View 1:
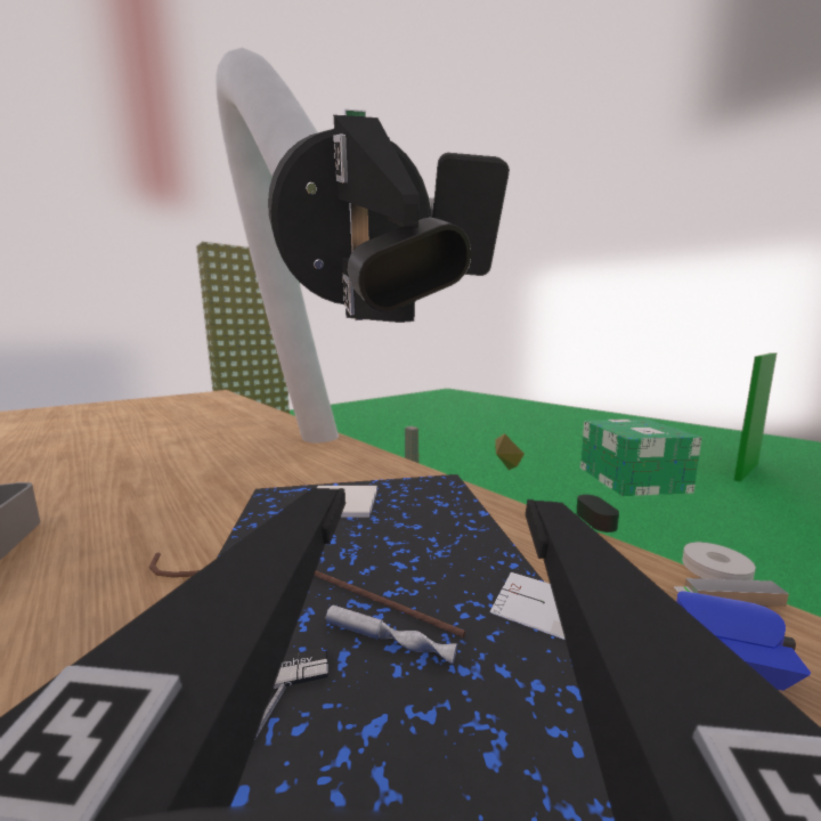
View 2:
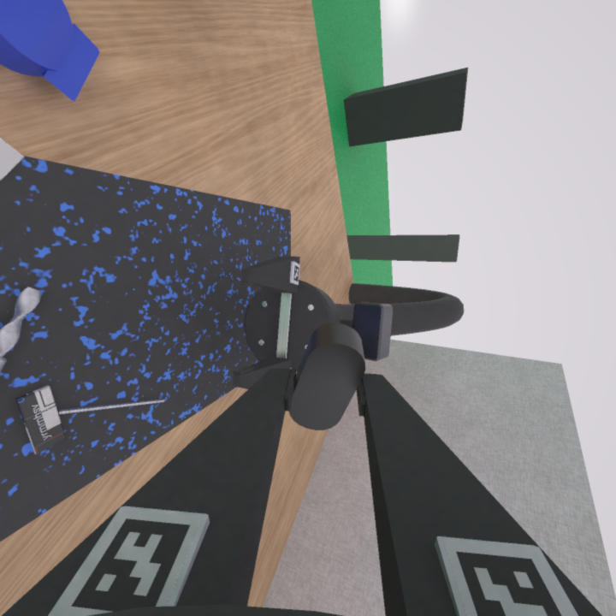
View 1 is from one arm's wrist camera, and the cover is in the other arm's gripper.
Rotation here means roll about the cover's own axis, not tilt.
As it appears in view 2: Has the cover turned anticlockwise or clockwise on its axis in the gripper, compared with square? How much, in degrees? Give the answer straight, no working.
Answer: clockwise, 18°
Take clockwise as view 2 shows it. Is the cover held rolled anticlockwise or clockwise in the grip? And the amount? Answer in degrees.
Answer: clockwise, 18°
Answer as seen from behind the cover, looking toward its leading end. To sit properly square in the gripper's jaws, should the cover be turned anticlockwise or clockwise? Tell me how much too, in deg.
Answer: anticlockwise, 18°
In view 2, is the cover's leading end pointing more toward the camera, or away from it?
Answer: away
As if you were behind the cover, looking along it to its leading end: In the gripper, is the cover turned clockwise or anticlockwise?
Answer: clockwise
